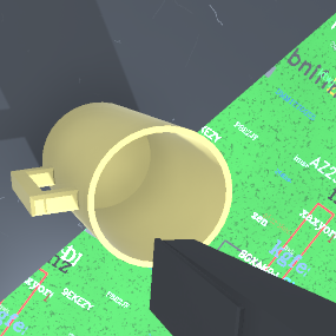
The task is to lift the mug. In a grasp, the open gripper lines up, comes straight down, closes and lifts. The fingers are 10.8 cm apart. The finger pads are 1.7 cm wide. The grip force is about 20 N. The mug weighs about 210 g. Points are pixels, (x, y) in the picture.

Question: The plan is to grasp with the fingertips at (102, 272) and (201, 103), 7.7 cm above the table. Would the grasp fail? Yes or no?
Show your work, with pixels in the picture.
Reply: Way in: clear.
The fingers overlap it by 0.5 cm from their tips.
Width at the pads: 8.0 cm
Once gripped, the pads press on it head-on.
Weight: about 210 g
Center of mass: (110, 173), 0.4 cm horizontally from the middle of where it's gripped
The pads can hold that.
Answer: No
